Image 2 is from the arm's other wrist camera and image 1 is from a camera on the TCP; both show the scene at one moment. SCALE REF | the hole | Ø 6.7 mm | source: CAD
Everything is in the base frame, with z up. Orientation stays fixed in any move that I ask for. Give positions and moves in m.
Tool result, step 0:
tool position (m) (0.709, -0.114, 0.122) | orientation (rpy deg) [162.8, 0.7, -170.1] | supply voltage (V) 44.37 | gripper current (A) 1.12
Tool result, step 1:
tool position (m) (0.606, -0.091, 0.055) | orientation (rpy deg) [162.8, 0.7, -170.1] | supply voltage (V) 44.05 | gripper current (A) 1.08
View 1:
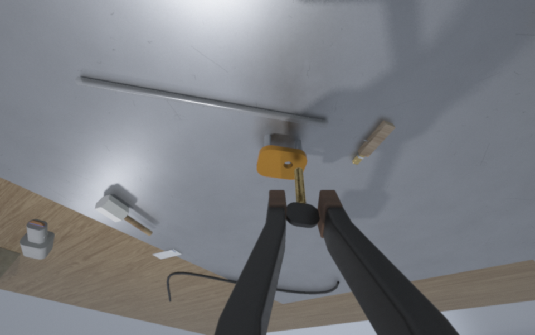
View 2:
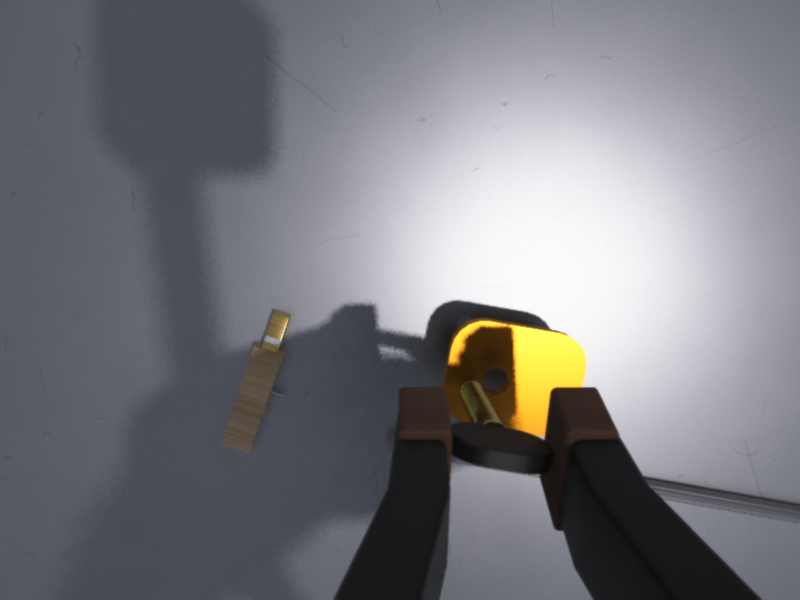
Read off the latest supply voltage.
44.05 V

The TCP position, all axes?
(0.606, -0.091, 0.055)
